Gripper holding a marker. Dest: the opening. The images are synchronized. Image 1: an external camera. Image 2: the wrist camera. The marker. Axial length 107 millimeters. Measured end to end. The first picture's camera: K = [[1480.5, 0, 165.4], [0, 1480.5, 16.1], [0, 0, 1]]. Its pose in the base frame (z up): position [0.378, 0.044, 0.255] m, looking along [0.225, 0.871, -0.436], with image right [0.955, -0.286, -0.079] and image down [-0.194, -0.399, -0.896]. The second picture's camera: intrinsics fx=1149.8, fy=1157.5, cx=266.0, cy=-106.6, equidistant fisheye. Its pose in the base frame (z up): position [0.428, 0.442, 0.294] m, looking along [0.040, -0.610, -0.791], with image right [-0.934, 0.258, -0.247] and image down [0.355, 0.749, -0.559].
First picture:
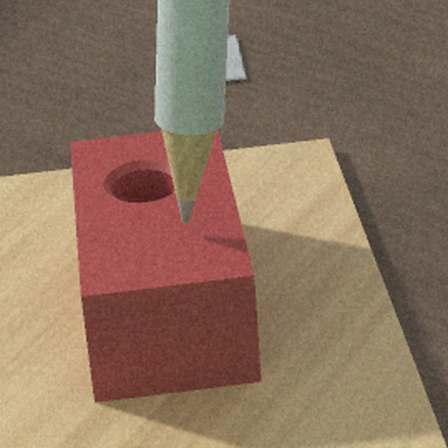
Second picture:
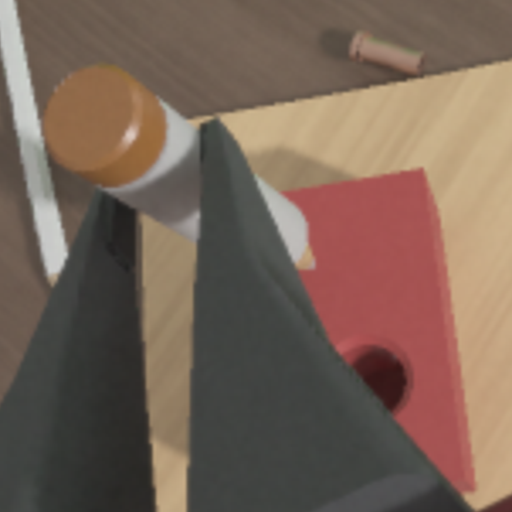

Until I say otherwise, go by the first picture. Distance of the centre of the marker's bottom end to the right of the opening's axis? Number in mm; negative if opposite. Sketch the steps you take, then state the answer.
Leading end at x=185, y=221, opening at x=143, y=180
Gap along the axis ≈ 3.8 mm
Pushed straight in, it lands at x=186, y=234
Its miss has a component of 38.0 px to the right
Scale that way ≈ 3.76 px/mm
Offset = 38.0 / 3.76 = 10.1 mm
Final answer: 10.1
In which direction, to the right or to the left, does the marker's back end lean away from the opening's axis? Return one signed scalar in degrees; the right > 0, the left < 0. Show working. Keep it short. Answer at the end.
Leading end at x=185, y=221
50 mm back along its center line: x=192, y=42
If it were straight, that would be at x=170, y=48
The difference has a component of 22.5 px to the right
At about 4.12 px/mm, that's 22.5 / 4.12 = 5.5 mm
Its back end leans asin(5.5 / 50) = 6° that way, so its leading end points to the left
Final answer: 6
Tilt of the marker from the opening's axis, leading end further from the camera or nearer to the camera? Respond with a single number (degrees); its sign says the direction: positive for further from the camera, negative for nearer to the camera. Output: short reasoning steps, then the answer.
Leading end at x=185, y=221
50 mm back along its center line: x=192, y=42
If it were straight, that would be at x=170, y=48
The difference has a component of 5.9 px further from the camera
At about 1.88 px/mm, that's 5.9 / 1.88 = 3.1 mm
Its back end leans asin(3.1 / 50) = 4° that way, so its leading end points nearer to the camera
Final answer: -4
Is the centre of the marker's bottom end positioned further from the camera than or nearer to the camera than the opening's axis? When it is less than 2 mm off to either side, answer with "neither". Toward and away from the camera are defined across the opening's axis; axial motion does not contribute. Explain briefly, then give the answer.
The first picture: leading end at x=185, y=221, opening at x=143, y=180
The second picture: leading end at x=312, y=265, opening at x=365, y=380
Let g be the gap along the axis, d the offset away from the first picture's camera, and s the offset to the right in the first picture
s ≈ 10.1 mm
In the first picture it looks -11.5 mm out along the axis: 0.85 g + 0.53 d - 0.01 s = -11.5
In the second picture it looks 28.0 mm out along the axis: 0.25 g - 0.76 d + 0.6 s = 28.0
Solving: g = 3.8 mm, d = -27.6 mm
Final answer: nearer
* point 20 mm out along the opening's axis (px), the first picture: x=136, y=117
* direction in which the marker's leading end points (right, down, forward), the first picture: [-0.03, 0.93, 0.38]
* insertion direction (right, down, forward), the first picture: [0.08, 0.90, 0.44]
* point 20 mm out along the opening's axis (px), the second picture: x=349, y=363
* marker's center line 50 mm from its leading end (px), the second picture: x=230, y=212
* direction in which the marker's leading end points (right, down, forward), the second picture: [0.35, 0.49, 0.80]
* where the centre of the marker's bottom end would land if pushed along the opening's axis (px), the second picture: x=315, y=270
